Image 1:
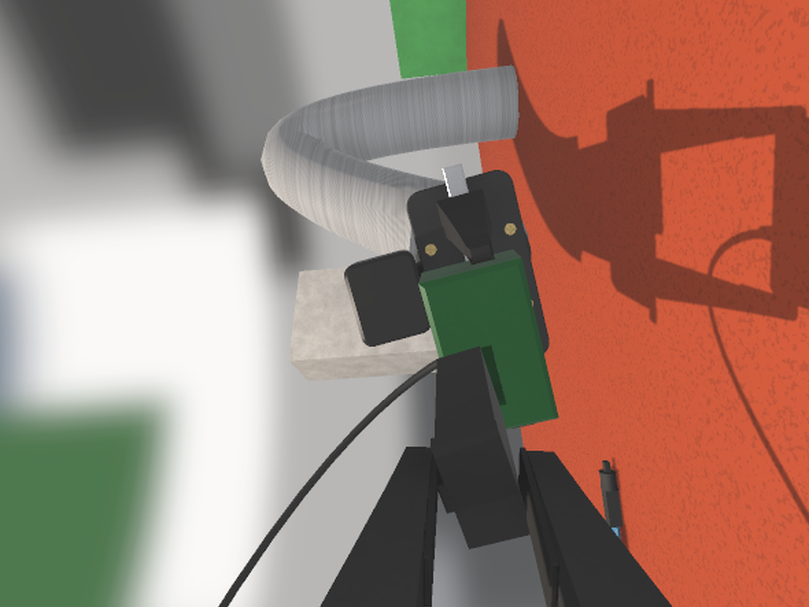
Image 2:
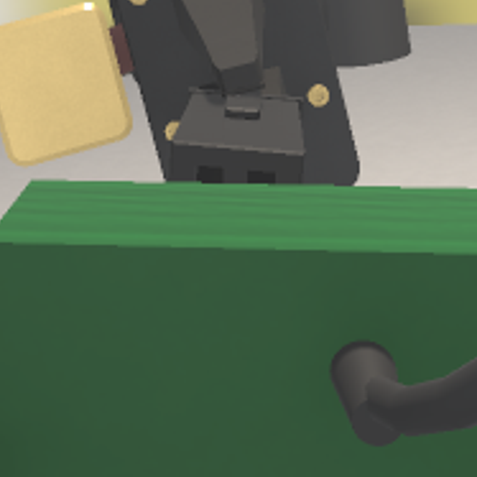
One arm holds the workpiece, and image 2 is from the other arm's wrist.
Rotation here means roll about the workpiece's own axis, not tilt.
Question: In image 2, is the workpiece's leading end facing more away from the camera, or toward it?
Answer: toward

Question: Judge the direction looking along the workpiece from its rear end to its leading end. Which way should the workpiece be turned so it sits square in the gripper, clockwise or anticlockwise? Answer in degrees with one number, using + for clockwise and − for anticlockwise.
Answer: 18
